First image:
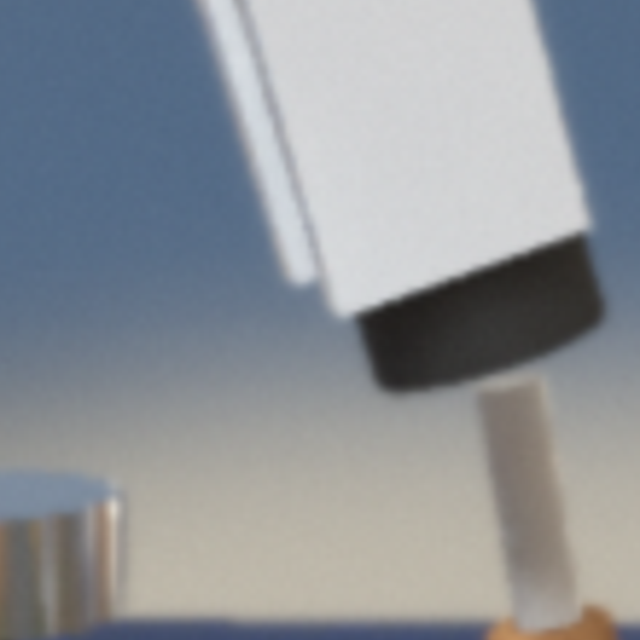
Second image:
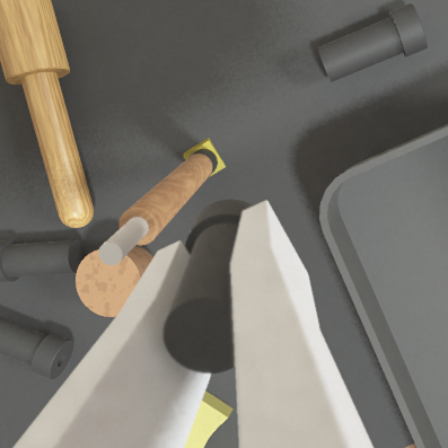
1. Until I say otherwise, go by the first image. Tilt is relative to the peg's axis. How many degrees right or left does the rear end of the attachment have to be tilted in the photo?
7° right.
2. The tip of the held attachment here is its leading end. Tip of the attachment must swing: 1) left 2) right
1
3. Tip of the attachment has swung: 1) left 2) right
2
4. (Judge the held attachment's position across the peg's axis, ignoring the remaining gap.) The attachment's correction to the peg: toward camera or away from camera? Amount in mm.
Away from camera, 31 mm.
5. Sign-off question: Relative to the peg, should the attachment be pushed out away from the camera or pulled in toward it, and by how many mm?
Out away from the camera, 31 mm
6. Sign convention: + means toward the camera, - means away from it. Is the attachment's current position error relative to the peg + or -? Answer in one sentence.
The error is +.
